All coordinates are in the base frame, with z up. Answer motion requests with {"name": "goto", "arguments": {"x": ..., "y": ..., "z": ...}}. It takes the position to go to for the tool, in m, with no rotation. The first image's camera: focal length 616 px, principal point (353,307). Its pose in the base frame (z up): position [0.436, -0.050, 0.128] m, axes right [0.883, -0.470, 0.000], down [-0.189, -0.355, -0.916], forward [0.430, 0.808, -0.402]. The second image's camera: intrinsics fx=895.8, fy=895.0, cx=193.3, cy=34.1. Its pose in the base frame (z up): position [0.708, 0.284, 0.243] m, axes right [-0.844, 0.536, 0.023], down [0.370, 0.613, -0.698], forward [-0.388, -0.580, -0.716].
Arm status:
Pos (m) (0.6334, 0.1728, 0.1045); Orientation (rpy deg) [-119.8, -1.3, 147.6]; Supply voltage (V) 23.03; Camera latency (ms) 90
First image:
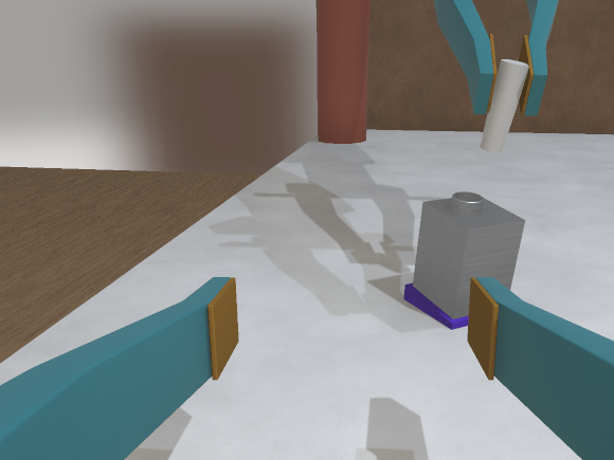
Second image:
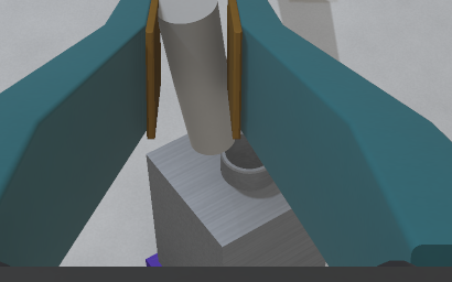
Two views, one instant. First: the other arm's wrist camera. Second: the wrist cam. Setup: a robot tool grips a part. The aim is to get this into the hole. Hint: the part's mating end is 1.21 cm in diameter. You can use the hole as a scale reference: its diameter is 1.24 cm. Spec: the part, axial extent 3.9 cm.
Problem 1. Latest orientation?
[-119.8, -1.3, 147.6]

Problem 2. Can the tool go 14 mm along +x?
{"name": "goto", "arguments": {"x": 0.6474, "y": 0.1728, "z": 0.1045}}
